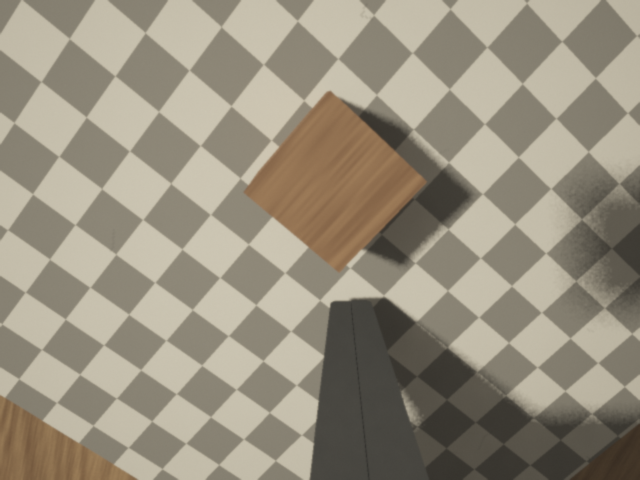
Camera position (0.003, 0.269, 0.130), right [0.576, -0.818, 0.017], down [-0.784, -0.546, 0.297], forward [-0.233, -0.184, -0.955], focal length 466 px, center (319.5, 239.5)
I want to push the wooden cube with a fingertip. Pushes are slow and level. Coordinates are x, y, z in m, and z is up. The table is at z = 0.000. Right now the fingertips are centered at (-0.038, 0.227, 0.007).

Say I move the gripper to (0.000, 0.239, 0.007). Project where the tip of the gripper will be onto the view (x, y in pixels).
(396, 173)

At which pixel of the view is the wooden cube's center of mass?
(332, 176)

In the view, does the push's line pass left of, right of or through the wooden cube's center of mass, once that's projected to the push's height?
Right of it

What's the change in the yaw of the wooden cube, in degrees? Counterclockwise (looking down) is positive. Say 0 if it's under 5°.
17

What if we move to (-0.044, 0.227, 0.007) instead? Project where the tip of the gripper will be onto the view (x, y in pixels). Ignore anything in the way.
(338, 319)

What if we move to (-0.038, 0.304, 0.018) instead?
(90, 154)
